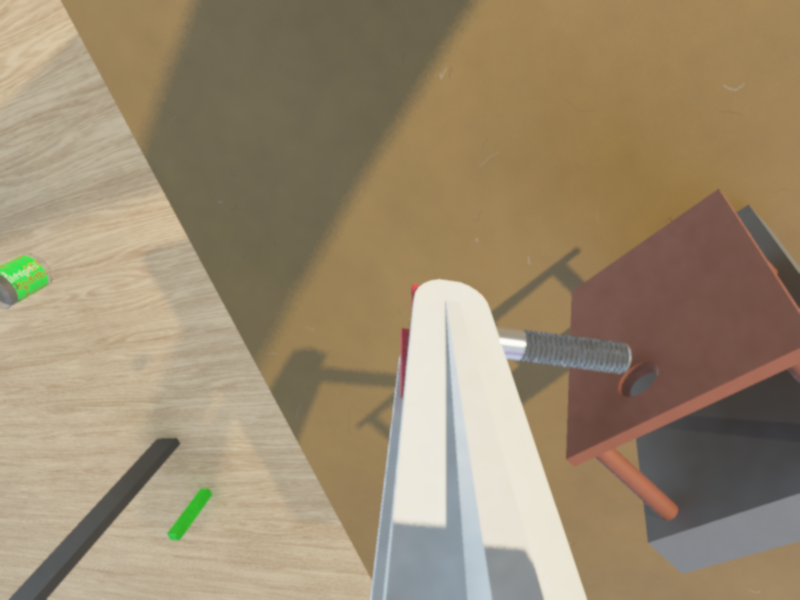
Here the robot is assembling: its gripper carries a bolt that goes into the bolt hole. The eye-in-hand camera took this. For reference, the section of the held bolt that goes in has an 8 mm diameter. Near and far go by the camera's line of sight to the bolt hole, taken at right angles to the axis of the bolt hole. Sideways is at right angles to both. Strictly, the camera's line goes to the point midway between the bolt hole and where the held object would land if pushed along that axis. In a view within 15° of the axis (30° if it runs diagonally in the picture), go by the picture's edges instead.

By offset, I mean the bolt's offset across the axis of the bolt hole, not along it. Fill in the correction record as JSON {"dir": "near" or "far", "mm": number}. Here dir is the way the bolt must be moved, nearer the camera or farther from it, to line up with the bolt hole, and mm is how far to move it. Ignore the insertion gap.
{"dir": "near", "mm": 3.5}
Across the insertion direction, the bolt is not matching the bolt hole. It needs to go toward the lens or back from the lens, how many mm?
Toward the lens, 3.5 mm.
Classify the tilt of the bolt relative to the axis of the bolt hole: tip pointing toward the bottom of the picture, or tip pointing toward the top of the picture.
Up
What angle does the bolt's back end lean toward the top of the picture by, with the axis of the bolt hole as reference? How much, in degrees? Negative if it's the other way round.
-33
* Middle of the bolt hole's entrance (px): (637, 378)
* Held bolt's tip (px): (623, 358)
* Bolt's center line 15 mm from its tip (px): (565, 350)
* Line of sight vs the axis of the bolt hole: 58°
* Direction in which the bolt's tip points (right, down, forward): [0.98, 0.13, 0.11]
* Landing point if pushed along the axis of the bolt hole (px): (635, 370)
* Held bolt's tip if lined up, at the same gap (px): (625, 366)
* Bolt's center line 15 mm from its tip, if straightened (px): (581, 318)
